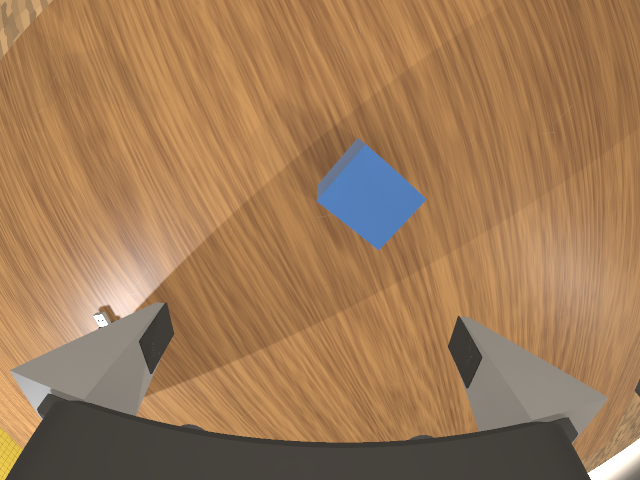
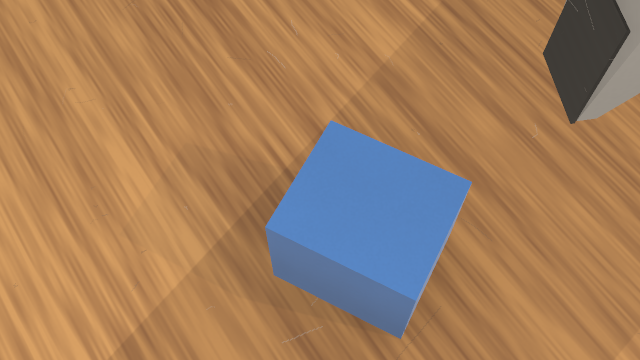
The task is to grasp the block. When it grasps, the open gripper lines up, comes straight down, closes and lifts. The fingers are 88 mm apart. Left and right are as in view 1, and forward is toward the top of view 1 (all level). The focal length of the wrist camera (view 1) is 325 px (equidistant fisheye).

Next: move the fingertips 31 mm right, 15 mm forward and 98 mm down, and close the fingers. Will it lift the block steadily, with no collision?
Yes

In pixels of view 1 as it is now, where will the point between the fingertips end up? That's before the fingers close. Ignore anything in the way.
(372, 194)

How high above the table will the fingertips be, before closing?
8 mm

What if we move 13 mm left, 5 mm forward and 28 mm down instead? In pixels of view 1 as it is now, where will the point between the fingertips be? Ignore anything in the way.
(277, 269)

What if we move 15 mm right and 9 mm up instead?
(364, 351)

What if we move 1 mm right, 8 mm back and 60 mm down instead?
(317, 262)

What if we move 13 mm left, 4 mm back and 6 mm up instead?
(265, 352)

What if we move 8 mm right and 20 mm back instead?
(337, 377)

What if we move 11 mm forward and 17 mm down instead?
(312, 269)

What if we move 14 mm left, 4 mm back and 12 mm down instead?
(269, 317)
